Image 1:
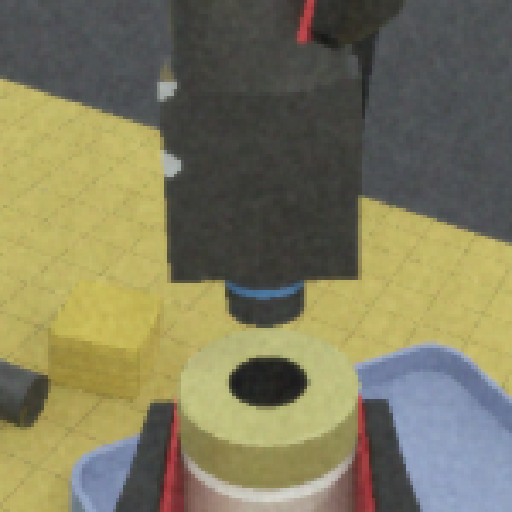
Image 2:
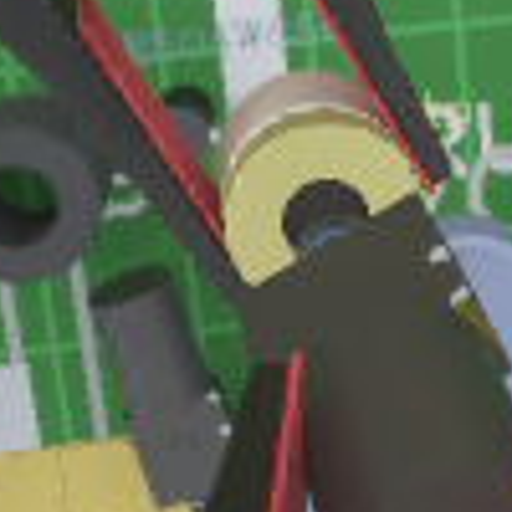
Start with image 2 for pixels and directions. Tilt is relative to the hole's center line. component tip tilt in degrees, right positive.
-2

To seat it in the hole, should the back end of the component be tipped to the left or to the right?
left

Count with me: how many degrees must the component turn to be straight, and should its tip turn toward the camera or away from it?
8 degrees, away from the camera.

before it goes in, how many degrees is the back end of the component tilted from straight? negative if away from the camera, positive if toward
-8°

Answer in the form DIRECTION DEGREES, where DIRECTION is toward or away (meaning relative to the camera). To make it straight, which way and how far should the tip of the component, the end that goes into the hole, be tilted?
away 8
